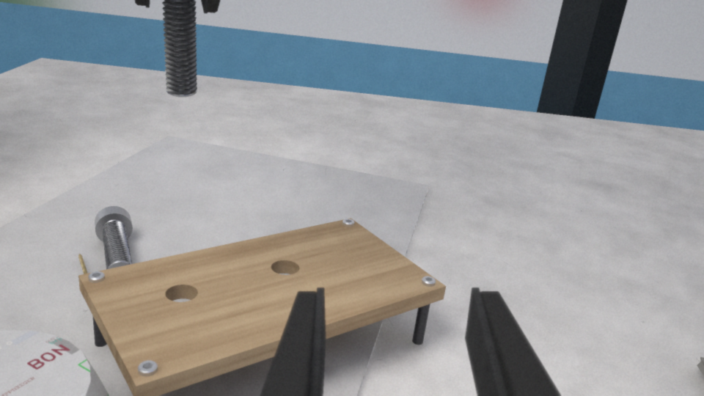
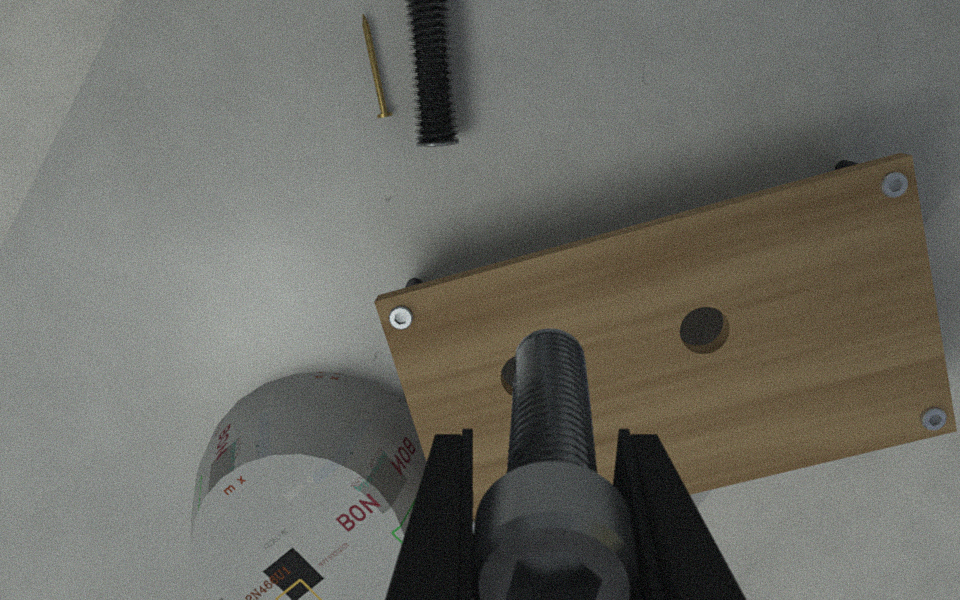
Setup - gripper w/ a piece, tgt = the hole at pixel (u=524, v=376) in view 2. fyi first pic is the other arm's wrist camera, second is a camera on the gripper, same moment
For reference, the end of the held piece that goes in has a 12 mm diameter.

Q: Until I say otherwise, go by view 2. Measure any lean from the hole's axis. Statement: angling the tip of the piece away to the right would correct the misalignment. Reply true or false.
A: false

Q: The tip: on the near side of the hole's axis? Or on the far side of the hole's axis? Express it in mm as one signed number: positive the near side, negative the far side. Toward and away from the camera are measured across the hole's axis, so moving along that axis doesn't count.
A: 29

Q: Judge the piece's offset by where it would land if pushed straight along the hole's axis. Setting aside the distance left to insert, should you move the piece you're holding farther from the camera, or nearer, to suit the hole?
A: Farther

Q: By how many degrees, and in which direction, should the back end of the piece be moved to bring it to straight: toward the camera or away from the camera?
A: 7.5°, toward the camera

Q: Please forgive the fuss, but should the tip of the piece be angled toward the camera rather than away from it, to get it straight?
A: No

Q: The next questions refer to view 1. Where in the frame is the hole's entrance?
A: [181, 293]

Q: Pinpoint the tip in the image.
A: [181, 91]

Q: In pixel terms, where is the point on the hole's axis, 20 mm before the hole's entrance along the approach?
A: [181, 248]

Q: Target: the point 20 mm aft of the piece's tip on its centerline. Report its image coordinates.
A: [180, 41]

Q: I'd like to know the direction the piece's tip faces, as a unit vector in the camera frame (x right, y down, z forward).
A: [-0.12, 0.85, 0.52]

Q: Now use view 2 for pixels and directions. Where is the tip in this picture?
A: [550, 359]

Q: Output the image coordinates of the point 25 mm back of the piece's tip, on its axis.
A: [551, 439]

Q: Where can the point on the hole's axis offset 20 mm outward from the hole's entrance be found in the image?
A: [525, 406]

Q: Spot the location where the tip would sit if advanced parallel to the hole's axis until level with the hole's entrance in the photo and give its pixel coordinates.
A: [538, 263]

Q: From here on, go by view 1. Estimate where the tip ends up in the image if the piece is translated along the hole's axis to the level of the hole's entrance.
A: [182, 255]

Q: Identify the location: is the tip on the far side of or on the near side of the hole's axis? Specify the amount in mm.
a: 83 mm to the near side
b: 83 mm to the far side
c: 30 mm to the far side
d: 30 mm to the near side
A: c

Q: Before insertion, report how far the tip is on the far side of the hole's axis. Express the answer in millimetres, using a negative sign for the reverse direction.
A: 30

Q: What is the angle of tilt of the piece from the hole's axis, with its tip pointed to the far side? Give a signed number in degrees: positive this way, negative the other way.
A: 7.8
